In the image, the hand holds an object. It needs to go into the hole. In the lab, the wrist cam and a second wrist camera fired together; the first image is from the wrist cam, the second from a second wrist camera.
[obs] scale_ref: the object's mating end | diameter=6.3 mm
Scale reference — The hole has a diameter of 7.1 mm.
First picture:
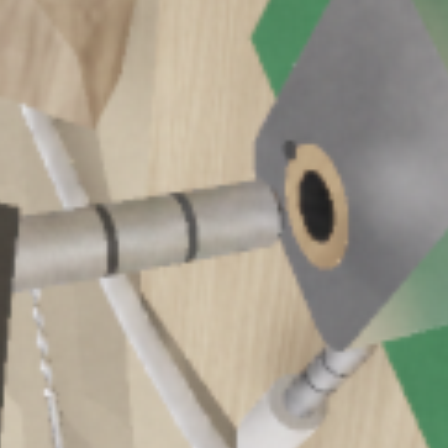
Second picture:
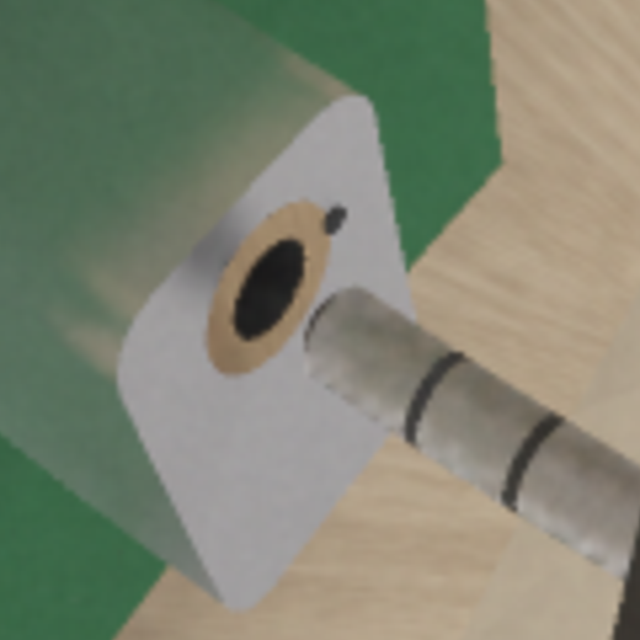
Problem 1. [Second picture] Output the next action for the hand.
It's lined up and straight, so slide it straight in.
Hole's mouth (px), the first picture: (316, 206)
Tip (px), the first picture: (272, 211)
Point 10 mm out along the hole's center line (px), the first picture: (220, 224)
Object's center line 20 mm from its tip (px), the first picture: (67, 246)
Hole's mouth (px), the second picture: (269, 289)
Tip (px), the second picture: (325, 324)
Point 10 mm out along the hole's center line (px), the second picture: (386, 368)
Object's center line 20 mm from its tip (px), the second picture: (580, 491)
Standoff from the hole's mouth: 4.6 mm
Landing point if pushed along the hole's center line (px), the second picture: (272, 288)
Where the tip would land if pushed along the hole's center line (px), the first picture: (316, 203)

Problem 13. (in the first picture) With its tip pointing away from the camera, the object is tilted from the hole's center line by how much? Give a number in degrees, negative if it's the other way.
1

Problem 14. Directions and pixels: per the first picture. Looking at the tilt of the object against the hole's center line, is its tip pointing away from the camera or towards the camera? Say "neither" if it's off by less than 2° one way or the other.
neither

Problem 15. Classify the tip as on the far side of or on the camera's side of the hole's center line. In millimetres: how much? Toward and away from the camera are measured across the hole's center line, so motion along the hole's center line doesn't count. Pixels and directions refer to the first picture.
Camera's side, 0.1 mm
